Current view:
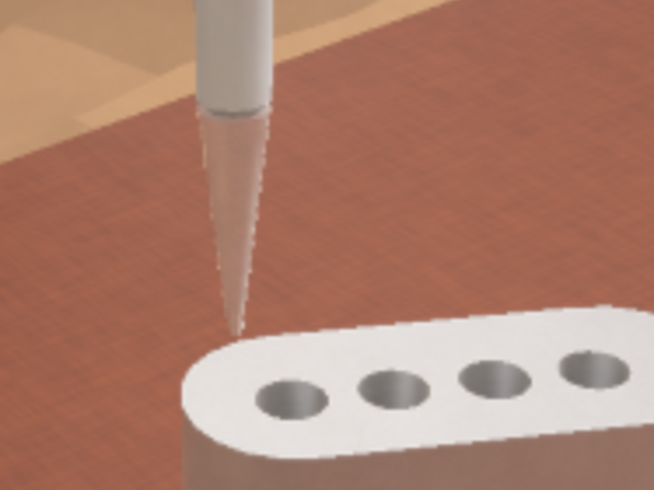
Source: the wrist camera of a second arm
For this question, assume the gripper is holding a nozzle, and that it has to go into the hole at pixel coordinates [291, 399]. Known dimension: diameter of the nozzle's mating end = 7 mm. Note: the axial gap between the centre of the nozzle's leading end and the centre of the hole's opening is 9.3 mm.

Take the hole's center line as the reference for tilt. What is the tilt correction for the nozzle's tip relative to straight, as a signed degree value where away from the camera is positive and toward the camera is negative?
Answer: +4°

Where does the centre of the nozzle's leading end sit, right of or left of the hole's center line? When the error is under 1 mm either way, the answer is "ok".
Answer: left

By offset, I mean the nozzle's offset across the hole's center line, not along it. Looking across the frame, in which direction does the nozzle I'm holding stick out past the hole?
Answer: To the left.
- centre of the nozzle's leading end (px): (234, 331)
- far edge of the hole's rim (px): (291, 379)
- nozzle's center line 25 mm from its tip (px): (234, 84)
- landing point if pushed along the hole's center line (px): (233, 410)
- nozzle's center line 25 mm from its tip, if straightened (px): (237, 91)
